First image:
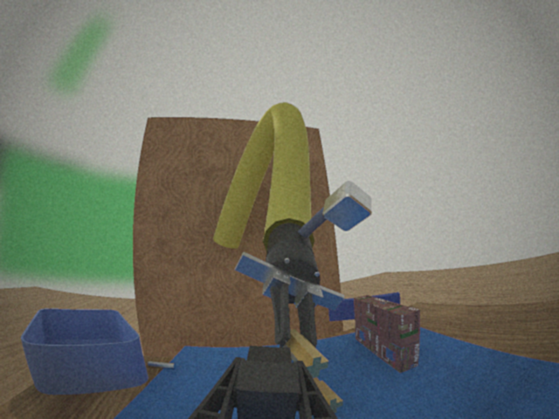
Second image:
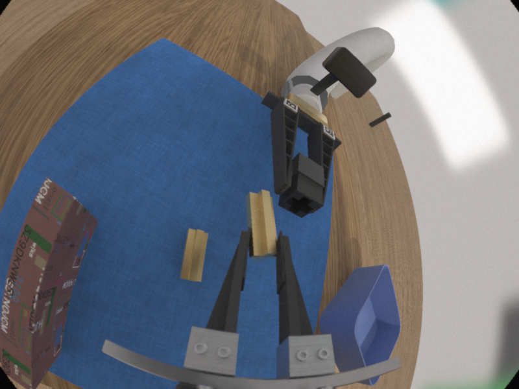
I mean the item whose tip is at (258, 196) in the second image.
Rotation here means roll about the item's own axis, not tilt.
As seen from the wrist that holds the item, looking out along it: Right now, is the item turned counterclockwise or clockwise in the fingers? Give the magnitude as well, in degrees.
clockwise, 24°
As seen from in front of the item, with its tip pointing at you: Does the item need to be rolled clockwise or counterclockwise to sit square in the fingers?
clockwise
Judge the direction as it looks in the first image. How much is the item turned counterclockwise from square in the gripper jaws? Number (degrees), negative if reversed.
24
